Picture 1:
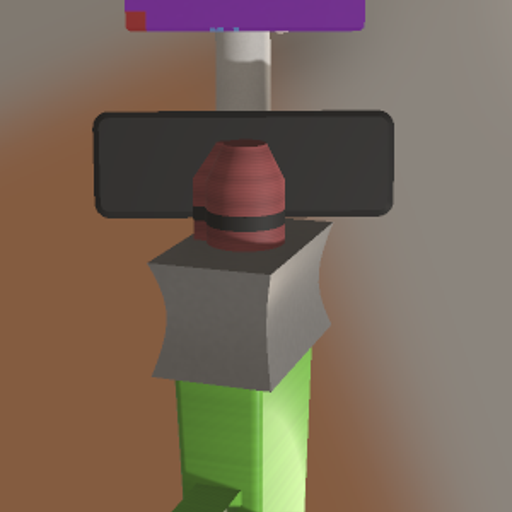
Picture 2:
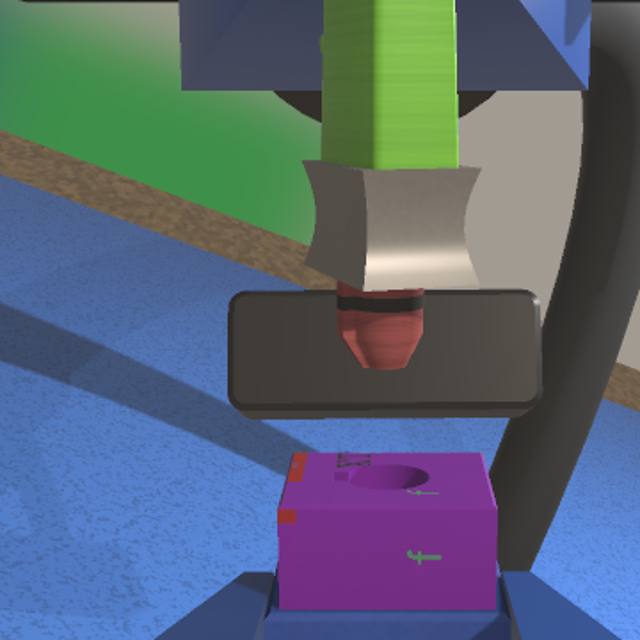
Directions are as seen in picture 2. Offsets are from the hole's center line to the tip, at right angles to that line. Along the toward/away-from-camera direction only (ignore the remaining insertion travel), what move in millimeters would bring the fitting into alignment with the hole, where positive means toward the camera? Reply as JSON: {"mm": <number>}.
{"mm": 5.0}
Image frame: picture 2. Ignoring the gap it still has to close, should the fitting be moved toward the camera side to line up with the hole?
Yes
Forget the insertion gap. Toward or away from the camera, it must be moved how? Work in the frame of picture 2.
Toward the camera
